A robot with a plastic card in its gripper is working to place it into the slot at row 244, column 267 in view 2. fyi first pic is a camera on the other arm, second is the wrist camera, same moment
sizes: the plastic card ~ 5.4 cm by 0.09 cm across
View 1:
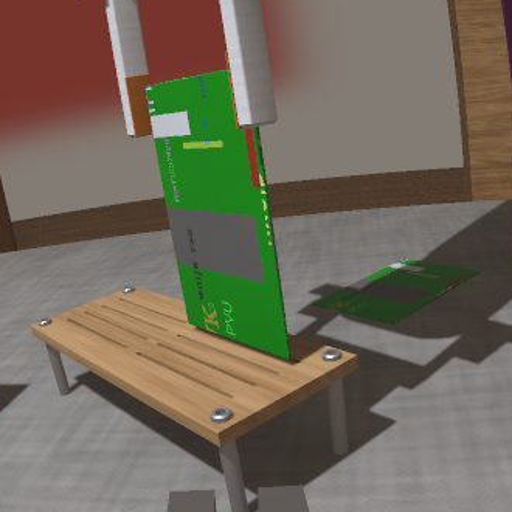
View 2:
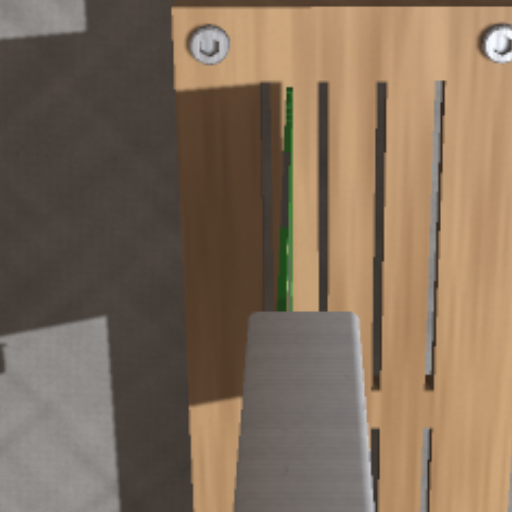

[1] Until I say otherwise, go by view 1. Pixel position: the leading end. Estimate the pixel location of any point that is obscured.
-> (234,339)
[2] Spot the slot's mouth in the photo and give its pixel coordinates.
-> (243,342)
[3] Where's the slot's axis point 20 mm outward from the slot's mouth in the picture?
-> (234,287)
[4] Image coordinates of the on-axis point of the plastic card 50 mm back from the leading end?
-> (210,191)
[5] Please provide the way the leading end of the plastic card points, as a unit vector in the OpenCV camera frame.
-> [0.14, 0.91, 0.39]
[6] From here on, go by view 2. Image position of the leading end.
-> (290,249)
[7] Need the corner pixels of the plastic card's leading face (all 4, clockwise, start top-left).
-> (286,95), (292,95), (293,390), (287,390)
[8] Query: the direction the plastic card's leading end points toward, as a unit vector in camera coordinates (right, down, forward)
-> [0.00, -0.33, 0.95]
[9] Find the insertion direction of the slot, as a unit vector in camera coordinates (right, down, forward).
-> [0.00, -0.33, 0.95]
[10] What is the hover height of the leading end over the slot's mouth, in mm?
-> 2.7 mm
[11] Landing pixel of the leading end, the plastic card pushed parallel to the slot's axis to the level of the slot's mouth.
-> (290,241)
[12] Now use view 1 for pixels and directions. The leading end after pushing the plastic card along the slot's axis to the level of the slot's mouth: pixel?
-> (236,347)
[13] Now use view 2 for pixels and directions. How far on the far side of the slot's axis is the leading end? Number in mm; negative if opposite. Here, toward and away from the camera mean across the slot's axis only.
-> -0.7
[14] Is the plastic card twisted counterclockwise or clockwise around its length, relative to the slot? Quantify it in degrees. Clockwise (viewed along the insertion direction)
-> Clockwise, 0.3 degrees
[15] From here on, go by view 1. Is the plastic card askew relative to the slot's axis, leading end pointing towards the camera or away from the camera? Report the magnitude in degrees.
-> Towards, 0.1 degrees
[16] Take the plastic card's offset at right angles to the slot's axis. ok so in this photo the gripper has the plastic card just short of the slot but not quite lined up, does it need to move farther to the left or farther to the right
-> farther to the right
